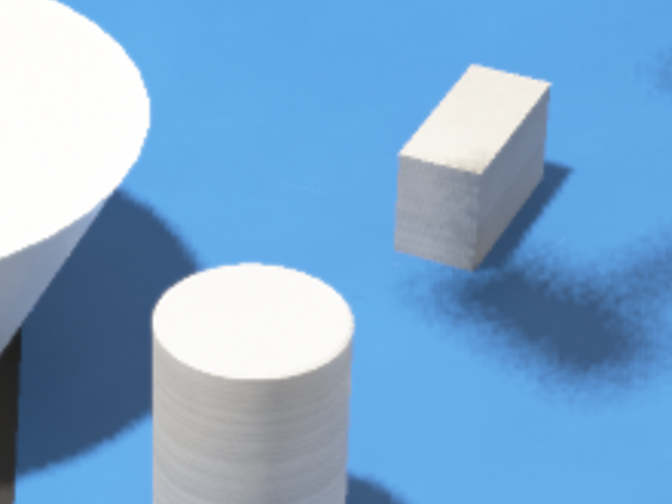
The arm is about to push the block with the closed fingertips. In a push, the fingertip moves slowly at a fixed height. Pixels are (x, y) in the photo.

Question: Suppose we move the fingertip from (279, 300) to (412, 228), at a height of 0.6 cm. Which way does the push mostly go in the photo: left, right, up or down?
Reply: right

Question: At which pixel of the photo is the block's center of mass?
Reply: (472, 166)

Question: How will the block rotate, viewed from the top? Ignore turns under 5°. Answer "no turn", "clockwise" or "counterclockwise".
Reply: no turn
